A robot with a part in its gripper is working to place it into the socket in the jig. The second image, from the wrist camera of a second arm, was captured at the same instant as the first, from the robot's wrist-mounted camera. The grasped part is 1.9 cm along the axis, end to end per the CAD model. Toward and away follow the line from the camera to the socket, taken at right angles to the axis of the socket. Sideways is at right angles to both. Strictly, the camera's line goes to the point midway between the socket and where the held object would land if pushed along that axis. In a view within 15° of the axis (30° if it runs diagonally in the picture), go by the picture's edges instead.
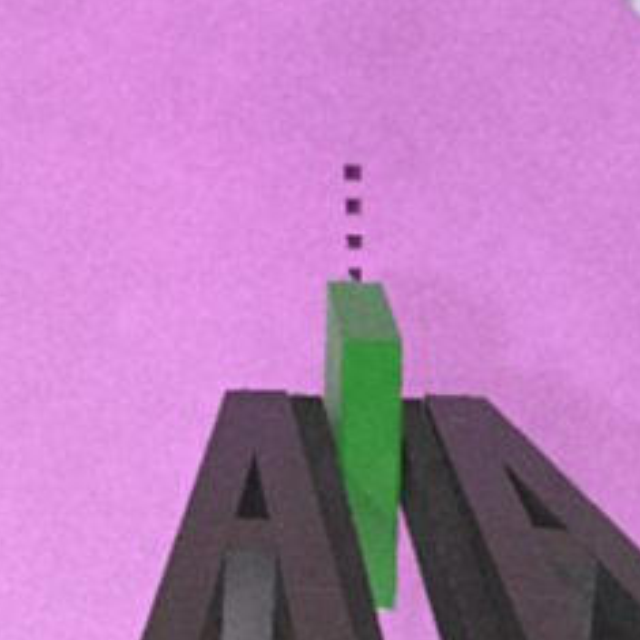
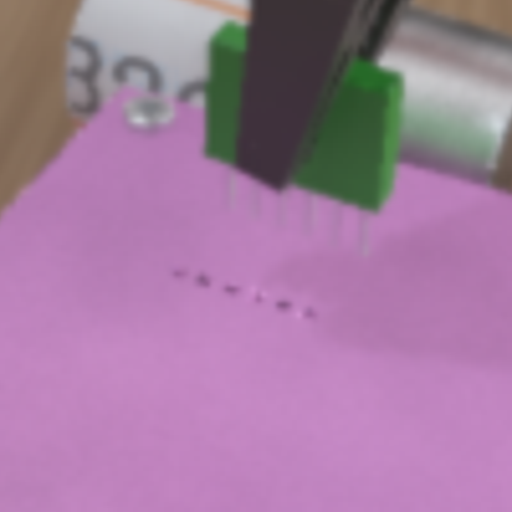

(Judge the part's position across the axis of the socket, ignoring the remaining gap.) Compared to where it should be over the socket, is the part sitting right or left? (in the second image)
right

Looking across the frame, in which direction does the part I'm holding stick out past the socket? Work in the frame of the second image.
To the right.

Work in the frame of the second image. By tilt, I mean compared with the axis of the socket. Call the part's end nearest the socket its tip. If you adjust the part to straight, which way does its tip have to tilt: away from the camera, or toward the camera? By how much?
Toward the camera, 4 degrees

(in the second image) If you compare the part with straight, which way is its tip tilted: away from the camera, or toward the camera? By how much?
Away from the camera, 4 degrees

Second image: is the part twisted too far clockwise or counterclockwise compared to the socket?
clockwise

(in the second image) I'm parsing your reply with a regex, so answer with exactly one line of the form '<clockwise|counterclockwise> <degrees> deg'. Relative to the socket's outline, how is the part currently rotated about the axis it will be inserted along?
clockwise 3 deg

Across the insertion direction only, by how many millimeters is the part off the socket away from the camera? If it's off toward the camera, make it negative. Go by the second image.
-4.0 mm

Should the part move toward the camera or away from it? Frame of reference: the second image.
away
